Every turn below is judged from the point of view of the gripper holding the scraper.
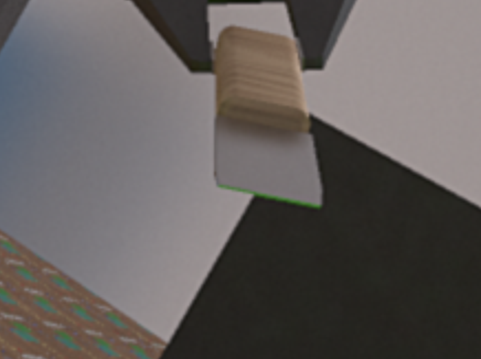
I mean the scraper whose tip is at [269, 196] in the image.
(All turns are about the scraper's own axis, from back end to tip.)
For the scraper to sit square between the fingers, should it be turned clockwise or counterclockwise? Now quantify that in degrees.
Clockwise, 13°
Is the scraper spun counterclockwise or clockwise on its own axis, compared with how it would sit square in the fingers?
Counterclockwise
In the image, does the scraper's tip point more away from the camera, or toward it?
Toward
